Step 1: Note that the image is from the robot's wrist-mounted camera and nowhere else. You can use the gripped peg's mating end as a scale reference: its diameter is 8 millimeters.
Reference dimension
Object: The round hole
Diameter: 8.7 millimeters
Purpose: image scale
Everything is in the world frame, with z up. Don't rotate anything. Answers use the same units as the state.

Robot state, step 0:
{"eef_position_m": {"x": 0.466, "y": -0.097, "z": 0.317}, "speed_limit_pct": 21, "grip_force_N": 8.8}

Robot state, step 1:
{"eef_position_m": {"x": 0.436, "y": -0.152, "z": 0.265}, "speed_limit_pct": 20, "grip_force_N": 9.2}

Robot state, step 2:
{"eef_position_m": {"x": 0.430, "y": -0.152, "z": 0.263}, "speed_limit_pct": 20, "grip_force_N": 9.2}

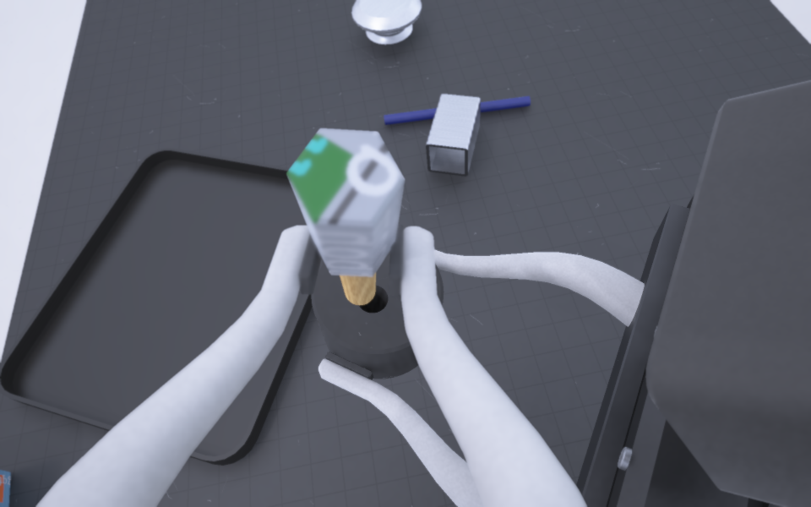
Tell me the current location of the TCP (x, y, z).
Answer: {"x": 0.430, "y": -0.152, "z": 0.263}
